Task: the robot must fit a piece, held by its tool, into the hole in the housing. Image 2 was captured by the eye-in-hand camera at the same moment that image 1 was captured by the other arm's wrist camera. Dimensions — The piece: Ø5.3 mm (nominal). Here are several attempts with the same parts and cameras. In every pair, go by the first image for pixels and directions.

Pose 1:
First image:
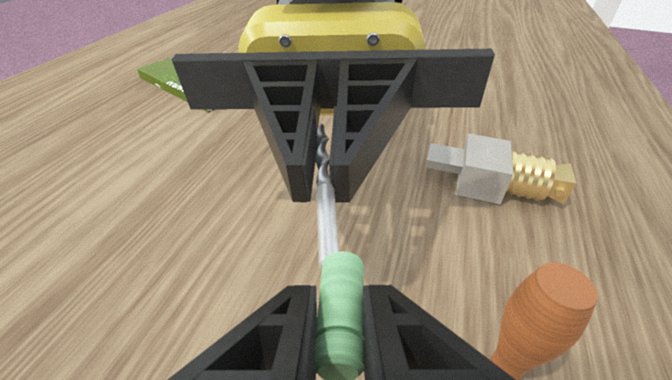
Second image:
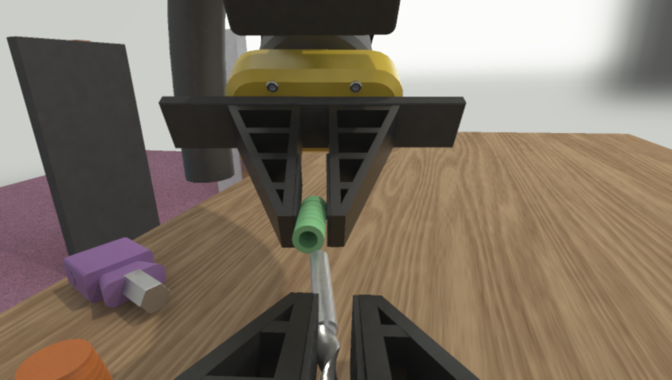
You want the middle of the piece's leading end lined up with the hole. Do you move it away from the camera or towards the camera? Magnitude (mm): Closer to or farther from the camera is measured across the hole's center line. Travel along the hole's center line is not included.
4.2 mm towards
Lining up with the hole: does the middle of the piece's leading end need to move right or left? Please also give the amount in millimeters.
2.9 mm right
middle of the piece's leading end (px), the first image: (330, 267)

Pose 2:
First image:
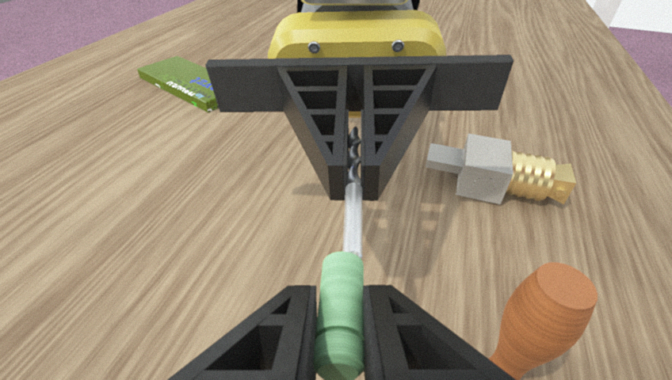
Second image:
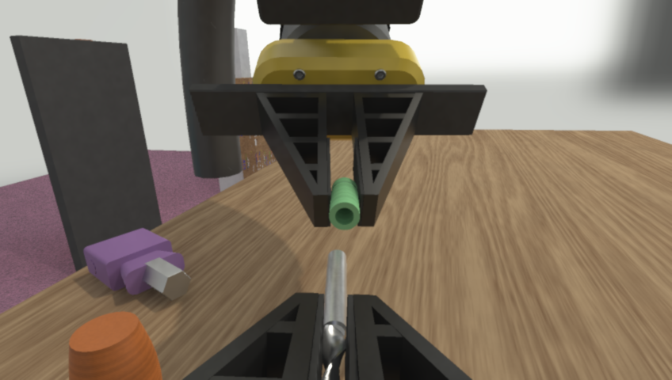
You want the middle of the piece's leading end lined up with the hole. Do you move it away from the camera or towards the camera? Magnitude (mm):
8.4 mm towards
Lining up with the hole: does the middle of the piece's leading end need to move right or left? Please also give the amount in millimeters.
2.2 mm left
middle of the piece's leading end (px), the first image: (352, 259)

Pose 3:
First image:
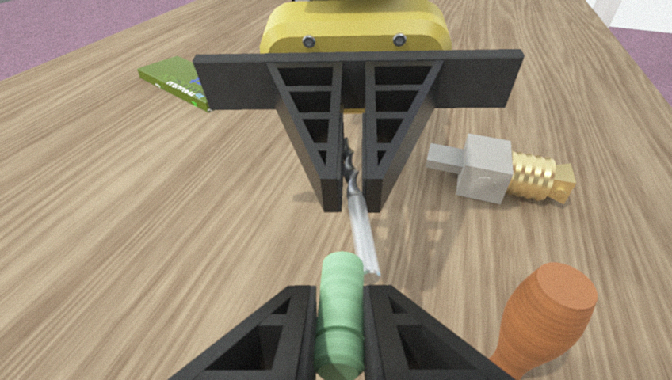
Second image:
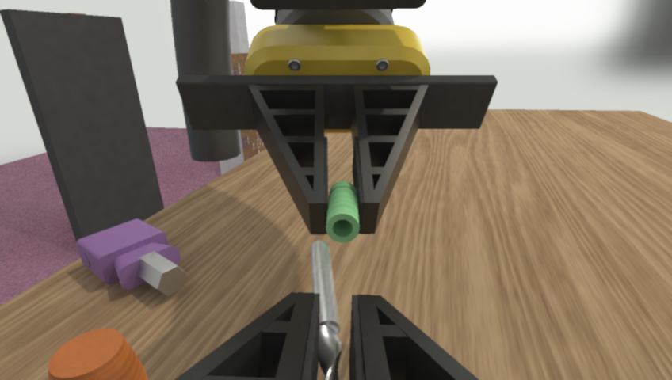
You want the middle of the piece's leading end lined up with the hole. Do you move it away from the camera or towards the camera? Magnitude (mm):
5.7 mm towards
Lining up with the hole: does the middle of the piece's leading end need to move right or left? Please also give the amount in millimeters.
6.3 mm left
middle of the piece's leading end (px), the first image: (370, 278)

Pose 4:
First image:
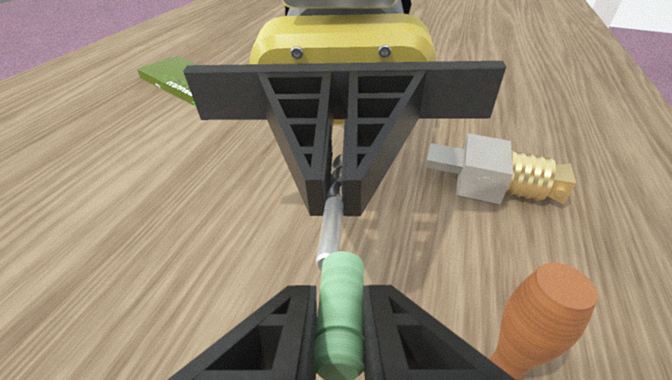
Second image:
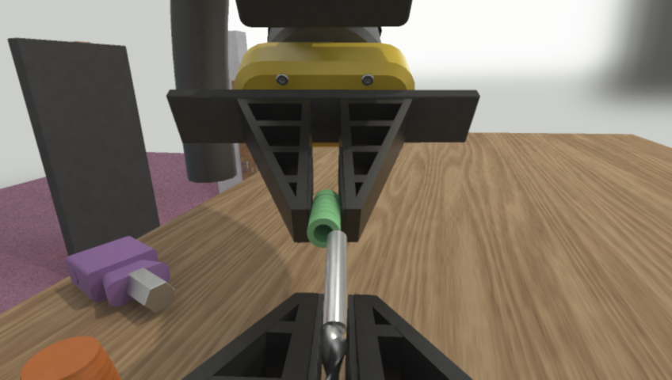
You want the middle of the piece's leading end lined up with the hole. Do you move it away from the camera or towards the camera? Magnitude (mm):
0.8 mm towards
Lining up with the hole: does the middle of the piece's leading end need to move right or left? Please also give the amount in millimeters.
3.7 mm right
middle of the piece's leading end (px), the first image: (326, 264)
